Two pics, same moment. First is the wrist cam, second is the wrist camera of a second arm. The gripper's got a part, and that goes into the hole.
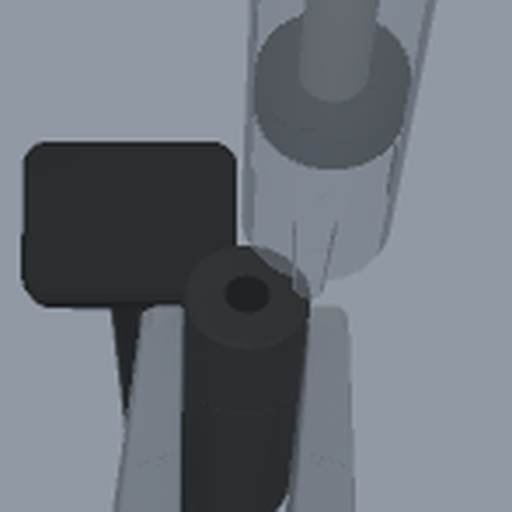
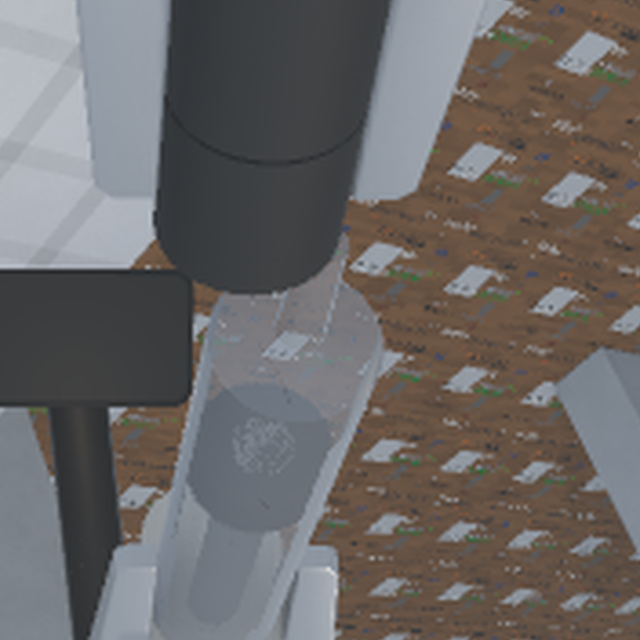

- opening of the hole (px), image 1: (247, 294)
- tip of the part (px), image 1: (308, 284)
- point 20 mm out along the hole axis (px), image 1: (254, 194)
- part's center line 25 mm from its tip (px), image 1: (320, 183)
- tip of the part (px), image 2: (326, 243)
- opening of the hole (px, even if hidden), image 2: (246, 225)
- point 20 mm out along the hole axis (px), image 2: (225, 366)
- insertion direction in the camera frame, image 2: [0.00, -0.51, -0.86]
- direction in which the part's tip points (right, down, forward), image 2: [0.03, -0.37, -0.93]
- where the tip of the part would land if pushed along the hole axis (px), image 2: (331, 217)
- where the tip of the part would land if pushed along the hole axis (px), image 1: (306, 299)
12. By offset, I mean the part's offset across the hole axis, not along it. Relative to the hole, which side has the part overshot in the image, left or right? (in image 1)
Right
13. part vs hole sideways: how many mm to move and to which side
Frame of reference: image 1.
7.5 mm, left
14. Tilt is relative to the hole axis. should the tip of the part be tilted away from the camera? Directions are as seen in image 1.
no
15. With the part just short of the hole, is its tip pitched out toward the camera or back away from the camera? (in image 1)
Back away from the camera
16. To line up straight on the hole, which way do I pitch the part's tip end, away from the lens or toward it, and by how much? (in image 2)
Away from the lens, 8°
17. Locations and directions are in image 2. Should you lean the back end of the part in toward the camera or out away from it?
toward
